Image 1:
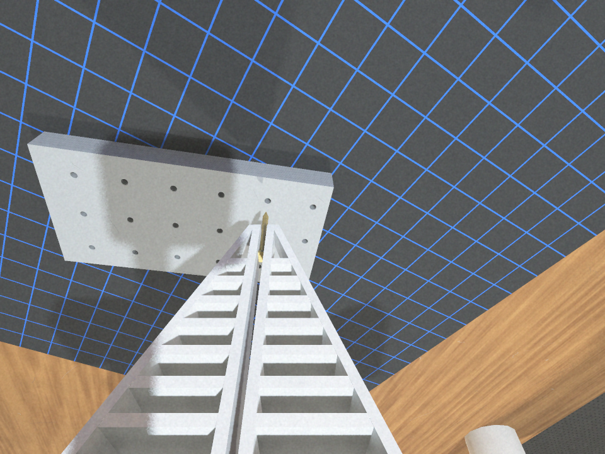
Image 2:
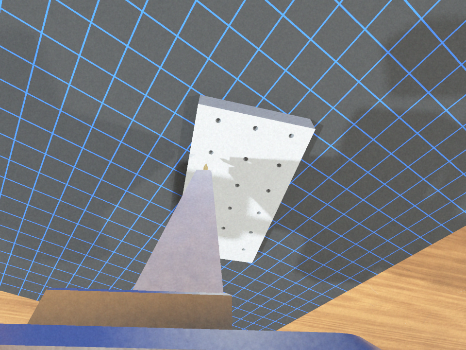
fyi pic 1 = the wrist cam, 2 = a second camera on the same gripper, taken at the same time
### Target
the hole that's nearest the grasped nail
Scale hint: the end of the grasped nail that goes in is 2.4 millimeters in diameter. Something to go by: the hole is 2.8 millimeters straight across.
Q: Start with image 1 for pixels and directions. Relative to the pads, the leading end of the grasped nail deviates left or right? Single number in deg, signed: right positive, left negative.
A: -1

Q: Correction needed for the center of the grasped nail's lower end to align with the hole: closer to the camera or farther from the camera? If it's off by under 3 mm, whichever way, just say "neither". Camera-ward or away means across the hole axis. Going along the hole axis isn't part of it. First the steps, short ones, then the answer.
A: Image 1: leading end at (266, 212), hole at (267, 201)
Image 2: leading end at (206, 163), hole at (211, 152)
Let g be the gap along the axis, d the offset away from image 1's camera, and s the offset to the right in image 1
s ≈ -0.2 mm
In image 1 it looks 4.6 mm out along the axis: 0.56 g + 0.83 d = 4.6
In image 2 it looks -2.1 mm across the axis (right is positive): 1.0 d + 0.08 s = -2.1
Solving: g = 11.3 mm, d = -2.1 mm
=> neither

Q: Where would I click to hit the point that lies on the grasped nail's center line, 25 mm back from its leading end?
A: (262, 252)

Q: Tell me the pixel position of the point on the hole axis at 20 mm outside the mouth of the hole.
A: (264, 229)

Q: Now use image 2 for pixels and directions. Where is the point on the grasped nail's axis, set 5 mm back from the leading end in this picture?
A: (205, 168)

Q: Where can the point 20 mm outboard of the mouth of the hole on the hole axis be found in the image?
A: (209, 173)

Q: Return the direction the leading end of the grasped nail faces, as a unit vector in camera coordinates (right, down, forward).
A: [0.00, -0.60, 0.80]

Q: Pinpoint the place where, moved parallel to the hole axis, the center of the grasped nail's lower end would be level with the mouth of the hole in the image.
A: (207, 152)

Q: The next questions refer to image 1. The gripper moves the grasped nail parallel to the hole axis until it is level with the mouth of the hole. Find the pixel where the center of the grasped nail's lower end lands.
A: (267, 197)

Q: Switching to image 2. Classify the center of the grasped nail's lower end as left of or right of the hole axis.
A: left

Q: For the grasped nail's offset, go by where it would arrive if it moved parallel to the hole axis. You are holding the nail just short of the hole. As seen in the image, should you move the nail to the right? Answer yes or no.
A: Yes
